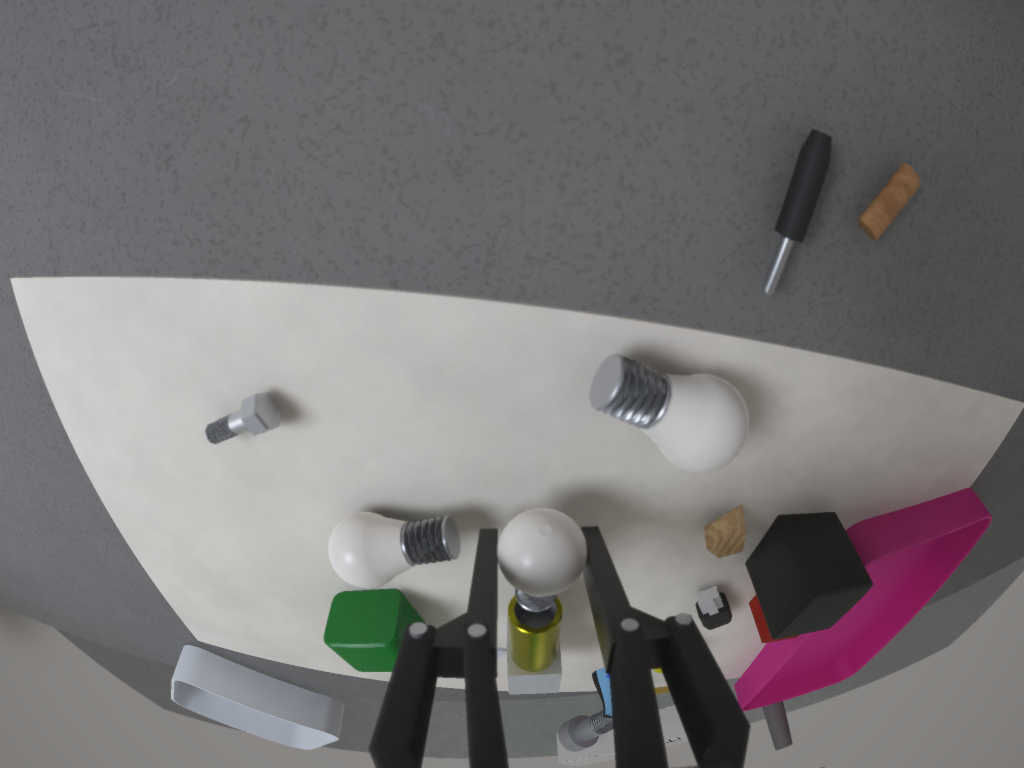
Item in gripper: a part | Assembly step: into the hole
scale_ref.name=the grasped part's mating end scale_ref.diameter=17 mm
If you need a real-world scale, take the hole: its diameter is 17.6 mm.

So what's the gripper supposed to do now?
Tilt the part's rear end 3° left and 8° to the far side, pivoting on its leading end. Then push it straight in.
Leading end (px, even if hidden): (536, 593)
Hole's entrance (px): (535, 609)
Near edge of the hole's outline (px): (534, 627)
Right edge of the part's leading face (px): (555, 594)
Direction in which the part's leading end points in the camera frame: [0.00, 0.73, 0.68]
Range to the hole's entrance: 20.6 cm
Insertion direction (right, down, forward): [0.04, 0.81, 0.58]
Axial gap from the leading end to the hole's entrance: 14 mm
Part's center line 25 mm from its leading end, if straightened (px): (537, 558)
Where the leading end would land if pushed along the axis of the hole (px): (535, 609)
